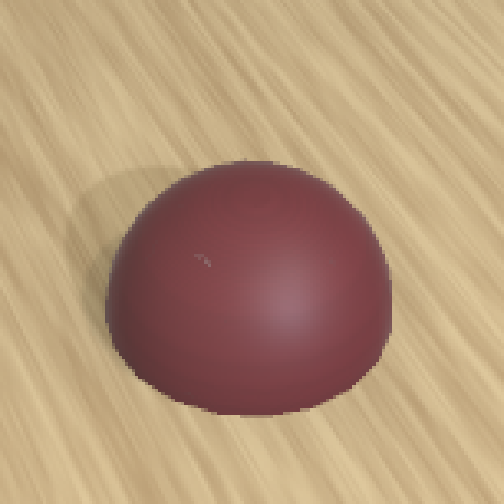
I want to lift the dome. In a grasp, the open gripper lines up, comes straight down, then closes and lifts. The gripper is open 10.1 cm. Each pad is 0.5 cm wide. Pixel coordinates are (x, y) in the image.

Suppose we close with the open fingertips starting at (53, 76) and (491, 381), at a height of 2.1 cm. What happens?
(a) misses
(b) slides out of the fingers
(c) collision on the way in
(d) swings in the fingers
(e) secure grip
b
